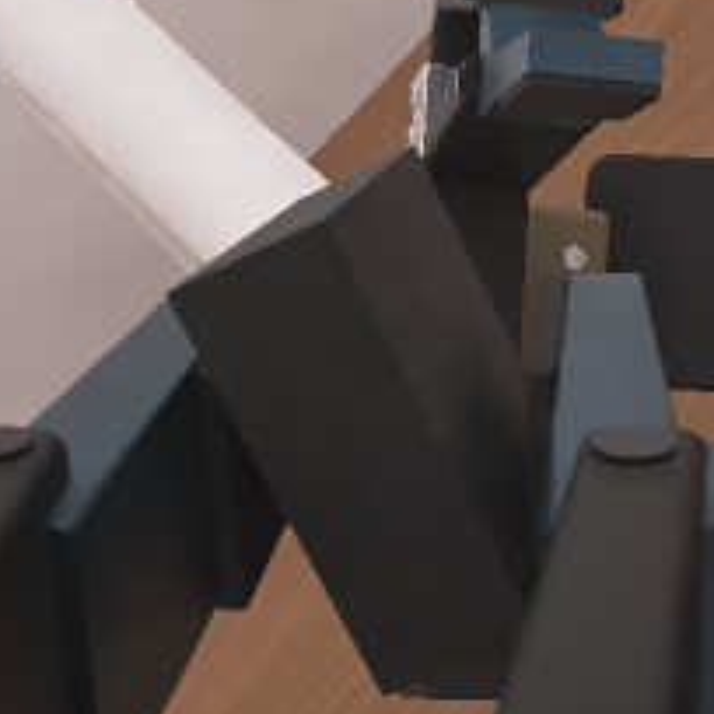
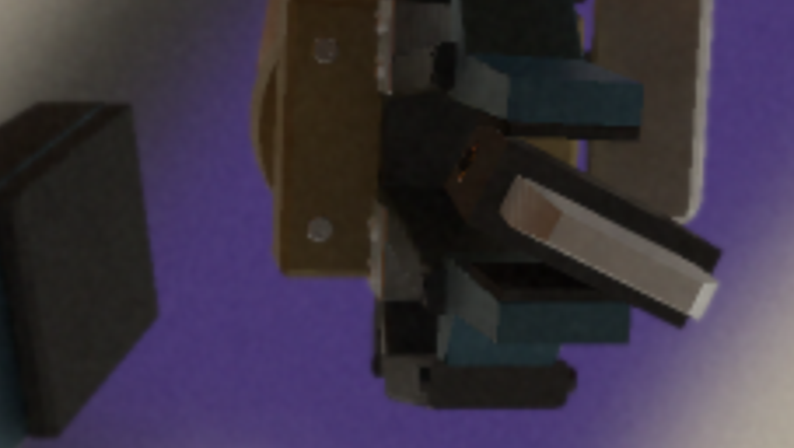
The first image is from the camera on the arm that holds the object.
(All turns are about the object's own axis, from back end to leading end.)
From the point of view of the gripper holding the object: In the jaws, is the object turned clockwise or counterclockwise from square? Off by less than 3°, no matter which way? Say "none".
counterclockwise
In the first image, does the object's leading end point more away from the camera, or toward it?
away
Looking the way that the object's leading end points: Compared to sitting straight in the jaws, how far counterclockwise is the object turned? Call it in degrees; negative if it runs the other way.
+25
